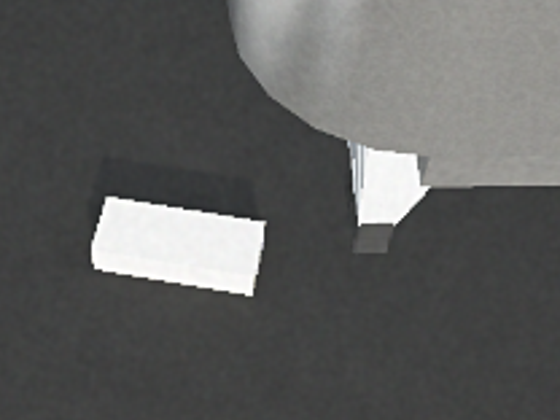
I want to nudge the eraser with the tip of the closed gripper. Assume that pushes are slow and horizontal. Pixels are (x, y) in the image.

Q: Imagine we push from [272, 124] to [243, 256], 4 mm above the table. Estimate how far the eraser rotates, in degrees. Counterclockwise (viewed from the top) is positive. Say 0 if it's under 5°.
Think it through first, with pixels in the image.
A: In the image, it goes mostly down.
The center of mass is at [179, 245].
The push's line passes right of the center of mass.
Pushing down, right of the center of mass, turns it clockwise.
Answer: -31
